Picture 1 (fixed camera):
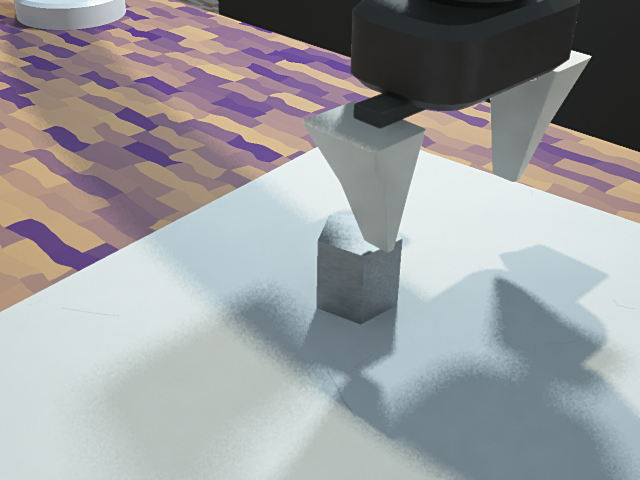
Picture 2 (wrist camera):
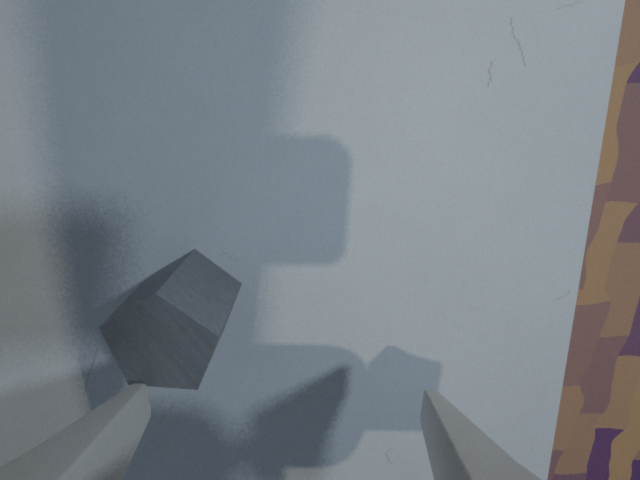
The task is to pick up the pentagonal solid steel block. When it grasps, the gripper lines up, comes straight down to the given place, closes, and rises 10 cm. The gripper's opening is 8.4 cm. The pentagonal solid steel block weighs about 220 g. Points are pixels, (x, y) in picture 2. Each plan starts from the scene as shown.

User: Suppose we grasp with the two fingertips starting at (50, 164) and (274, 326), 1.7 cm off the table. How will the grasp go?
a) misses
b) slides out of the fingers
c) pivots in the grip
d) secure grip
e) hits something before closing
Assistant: b

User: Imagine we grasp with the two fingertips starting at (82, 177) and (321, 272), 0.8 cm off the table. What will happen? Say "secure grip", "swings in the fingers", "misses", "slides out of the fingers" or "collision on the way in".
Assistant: misses

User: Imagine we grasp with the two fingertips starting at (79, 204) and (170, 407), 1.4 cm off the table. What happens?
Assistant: It's held firmly, and lifts cleanly.

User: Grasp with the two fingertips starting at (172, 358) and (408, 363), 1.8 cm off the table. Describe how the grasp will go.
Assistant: A finger hits the pentagonal solid steel block on the way in.
